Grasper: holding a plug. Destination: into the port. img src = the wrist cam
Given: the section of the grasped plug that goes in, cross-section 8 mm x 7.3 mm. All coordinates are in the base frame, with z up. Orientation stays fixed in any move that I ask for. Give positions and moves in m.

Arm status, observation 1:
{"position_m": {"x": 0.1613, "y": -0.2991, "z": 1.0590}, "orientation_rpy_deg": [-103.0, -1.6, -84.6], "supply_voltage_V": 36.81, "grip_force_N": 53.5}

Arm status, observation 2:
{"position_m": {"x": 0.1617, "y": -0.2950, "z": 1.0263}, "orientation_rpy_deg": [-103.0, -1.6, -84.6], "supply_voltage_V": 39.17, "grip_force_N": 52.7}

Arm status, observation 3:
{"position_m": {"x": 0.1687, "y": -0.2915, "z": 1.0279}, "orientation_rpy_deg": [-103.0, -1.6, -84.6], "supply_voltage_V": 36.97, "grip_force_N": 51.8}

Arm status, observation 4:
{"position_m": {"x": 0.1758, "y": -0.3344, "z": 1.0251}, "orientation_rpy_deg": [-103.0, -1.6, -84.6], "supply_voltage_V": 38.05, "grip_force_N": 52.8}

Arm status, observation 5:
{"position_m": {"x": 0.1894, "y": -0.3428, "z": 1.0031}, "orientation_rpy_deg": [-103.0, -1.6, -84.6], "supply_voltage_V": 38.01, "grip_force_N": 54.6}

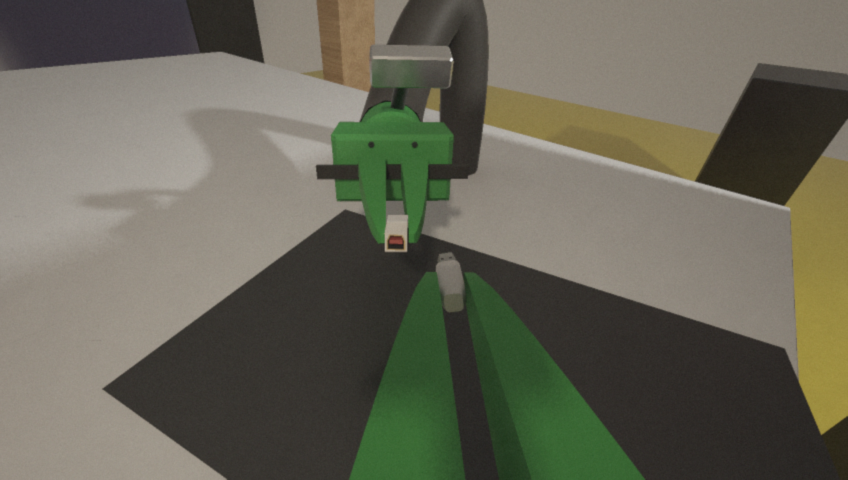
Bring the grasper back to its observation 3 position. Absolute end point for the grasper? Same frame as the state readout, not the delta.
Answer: {"x": 0.1687, "y": -0.2915, "z": 1.0279}

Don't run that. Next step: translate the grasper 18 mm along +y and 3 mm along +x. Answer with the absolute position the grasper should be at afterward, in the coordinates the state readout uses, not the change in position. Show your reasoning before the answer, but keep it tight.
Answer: Now at {"x": 0.1894, "y": -0.3428, "z": 1.0031}
Move by {"x": 0.0030, "y": 0.0180, "z": 0.0000}
x: 0.1894 + 0.0030 = 0.1924
y: -0.3428 + 0.0180 = -0.3248
z: 1.0031 + 0.0000 = 1.0031
Answer: {"x": 0.1924, "y": -0.3248, "z": 1.0031}
